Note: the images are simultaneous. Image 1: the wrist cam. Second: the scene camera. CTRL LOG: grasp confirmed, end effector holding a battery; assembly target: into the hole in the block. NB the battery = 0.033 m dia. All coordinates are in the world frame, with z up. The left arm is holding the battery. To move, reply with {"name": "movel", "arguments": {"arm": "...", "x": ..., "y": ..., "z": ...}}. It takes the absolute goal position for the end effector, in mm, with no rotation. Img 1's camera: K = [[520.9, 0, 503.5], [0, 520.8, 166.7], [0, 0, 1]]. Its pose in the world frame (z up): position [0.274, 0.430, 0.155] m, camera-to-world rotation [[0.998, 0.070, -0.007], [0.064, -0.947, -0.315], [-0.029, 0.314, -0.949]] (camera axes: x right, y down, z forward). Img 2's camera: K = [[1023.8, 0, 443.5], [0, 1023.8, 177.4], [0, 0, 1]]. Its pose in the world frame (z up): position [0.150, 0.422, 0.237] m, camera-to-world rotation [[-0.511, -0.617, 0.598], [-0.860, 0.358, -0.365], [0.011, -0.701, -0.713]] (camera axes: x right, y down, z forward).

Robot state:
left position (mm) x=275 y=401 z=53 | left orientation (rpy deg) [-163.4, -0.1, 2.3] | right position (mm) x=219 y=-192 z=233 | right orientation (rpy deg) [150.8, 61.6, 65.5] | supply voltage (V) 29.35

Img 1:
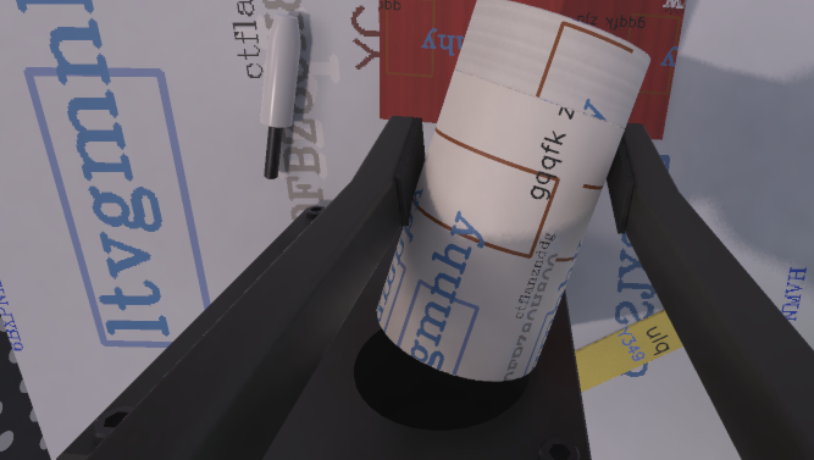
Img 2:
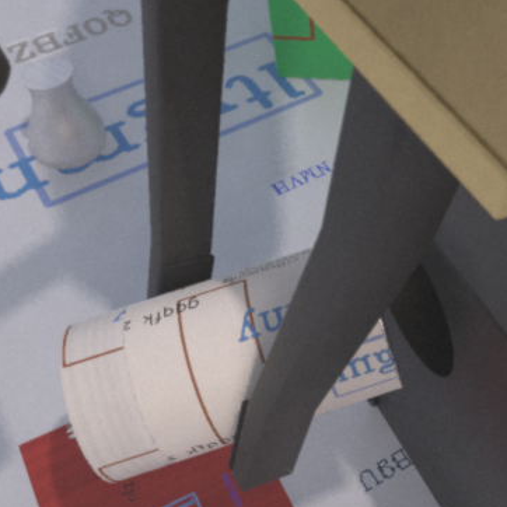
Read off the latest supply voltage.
29.35 V
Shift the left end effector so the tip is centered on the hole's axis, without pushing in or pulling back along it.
{"name": "movel", "arguments": {"arm": "left", "x": 273, "y": 401, "z": 55}}
